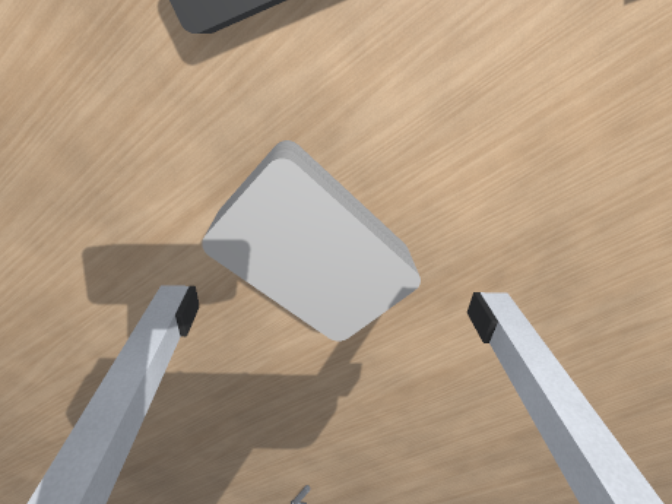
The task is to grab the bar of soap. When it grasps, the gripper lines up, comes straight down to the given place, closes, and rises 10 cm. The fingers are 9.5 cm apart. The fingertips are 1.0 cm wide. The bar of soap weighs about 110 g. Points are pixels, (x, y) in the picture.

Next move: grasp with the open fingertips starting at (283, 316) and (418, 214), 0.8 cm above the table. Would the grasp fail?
No.
